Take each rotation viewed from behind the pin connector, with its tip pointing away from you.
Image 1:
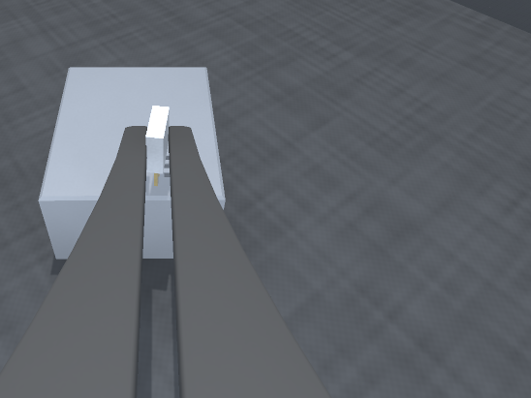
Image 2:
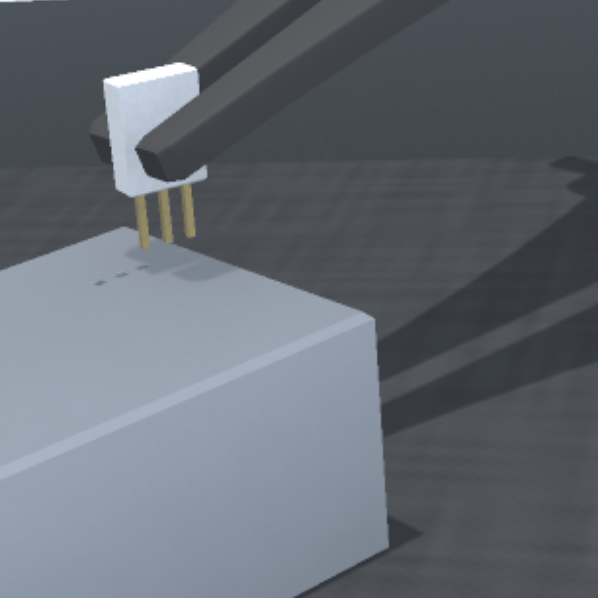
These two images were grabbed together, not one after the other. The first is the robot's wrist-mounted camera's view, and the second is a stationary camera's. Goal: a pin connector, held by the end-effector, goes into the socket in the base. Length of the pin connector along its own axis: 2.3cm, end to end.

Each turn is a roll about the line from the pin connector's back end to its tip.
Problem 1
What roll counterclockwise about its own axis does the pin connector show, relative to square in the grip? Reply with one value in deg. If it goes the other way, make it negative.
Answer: -8
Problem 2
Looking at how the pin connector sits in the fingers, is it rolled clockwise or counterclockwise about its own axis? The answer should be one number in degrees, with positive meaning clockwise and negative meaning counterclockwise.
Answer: 8
